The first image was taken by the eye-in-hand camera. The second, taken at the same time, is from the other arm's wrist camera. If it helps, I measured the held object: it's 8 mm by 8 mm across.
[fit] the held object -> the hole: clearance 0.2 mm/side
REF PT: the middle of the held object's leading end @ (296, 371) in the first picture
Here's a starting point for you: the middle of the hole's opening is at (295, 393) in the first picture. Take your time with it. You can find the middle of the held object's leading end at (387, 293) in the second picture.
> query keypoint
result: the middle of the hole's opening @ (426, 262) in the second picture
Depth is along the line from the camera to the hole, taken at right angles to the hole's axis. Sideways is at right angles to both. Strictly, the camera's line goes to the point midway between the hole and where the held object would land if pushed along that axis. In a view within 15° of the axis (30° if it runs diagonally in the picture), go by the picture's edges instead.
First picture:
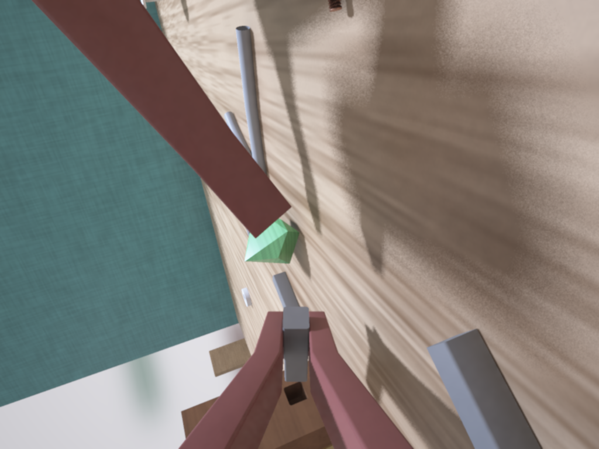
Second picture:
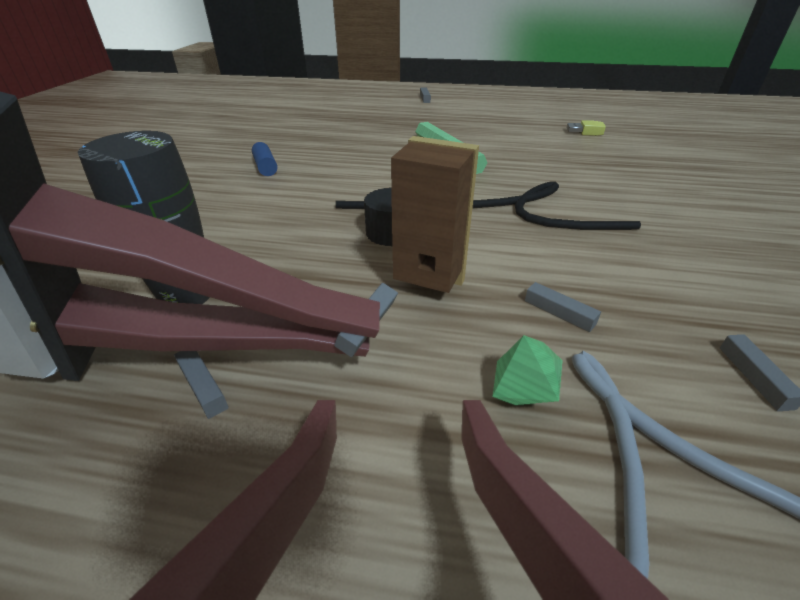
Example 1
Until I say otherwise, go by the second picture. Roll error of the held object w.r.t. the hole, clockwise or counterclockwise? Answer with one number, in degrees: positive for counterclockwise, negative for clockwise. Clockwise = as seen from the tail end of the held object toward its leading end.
-22
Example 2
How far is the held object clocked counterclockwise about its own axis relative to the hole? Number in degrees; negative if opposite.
-22
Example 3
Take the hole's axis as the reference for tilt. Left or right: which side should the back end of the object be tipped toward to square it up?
Right
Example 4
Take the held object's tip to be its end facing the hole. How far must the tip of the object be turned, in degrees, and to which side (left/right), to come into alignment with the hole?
2 degrees, left
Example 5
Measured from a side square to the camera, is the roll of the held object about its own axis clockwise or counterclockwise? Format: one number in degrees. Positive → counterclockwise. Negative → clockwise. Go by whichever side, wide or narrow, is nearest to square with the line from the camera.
8
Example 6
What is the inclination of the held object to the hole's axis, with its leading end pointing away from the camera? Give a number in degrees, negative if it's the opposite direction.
-3
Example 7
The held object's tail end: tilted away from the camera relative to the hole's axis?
Yes
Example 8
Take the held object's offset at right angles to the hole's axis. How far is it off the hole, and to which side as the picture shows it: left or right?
6.2 mm to the left
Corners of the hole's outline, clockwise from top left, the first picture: (282, 388), (301, 380), (308, 398), (289, 406)
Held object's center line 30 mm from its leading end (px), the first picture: (296, 322)
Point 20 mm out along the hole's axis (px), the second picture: (409, 287)
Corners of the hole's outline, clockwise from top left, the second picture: (418, 253), (435, 257), (434, 272), (417, 268)
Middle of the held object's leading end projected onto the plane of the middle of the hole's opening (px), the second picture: (413, 258)
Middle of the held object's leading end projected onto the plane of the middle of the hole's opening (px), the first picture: (299, 408)
